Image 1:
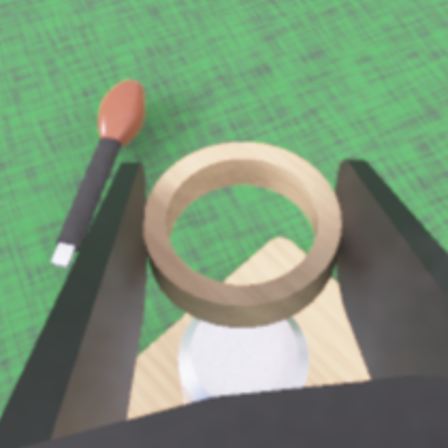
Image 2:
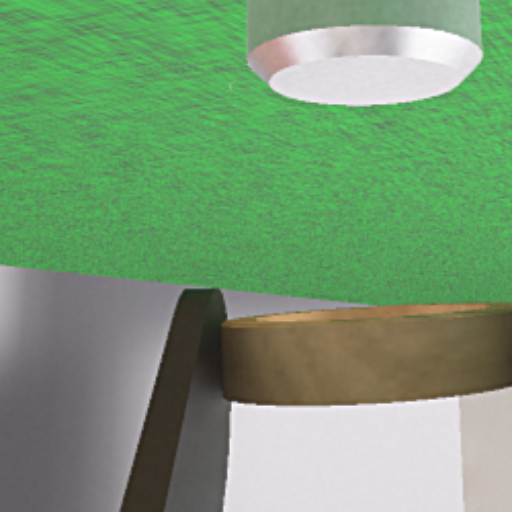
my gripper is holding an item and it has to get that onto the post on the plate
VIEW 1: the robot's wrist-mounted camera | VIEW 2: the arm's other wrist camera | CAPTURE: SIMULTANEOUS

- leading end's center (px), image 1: (242, 243)
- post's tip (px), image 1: (244, 351)
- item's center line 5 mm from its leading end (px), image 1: (242, 223)
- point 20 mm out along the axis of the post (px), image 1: (246, 298)
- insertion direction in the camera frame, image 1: [0.00, 0.61, 0.79]
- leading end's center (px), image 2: (374, 312)
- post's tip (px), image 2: (366, 82)
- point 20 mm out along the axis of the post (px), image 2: (371, 306)
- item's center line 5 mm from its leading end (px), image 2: (376, 366)
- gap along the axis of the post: 20.0 mm
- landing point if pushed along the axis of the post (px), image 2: (369, 105)
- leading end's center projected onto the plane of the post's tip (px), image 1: (240, 299)
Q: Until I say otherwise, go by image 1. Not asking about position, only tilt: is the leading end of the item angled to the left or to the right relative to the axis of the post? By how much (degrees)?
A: right, 2 deg
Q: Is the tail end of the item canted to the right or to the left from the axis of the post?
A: left
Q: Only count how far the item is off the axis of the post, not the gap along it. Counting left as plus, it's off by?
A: 0.8 mm
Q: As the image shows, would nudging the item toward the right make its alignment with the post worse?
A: No
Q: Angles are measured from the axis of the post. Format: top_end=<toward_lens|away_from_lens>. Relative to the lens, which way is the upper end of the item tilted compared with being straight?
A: top_end=away_from_lens
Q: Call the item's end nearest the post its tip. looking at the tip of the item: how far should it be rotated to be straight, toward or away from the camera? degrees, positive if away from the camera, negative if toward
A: +5°
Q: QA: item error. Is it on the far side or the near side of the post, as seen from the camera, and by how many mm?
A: Far side, 8.9 mm
